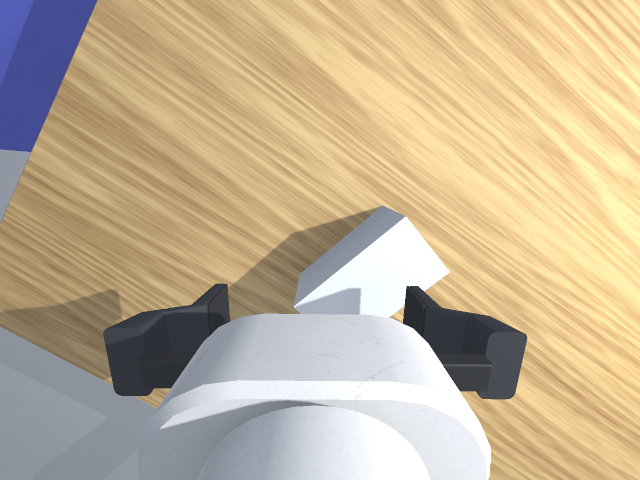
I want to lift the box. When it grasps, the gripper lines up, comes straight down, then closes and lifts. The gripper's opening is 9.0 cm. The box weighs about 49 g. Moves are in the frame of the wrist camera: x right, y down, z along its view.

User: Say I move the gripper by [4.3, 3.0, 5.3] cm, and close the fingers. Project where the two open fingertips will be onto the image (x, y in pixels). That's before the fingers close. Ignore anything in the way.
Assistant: [314, 327] and [441, 328]

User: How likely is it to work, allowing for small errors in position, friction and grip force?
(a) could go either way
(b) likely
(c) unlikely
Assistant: c

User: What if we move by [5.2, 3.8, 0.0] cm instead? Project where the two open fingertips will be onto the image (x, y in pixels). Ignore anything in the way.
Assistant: [331, 376] and [506, 378]

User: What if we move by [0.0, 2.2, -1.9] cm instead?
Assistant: [214, 363] and [417, 365]
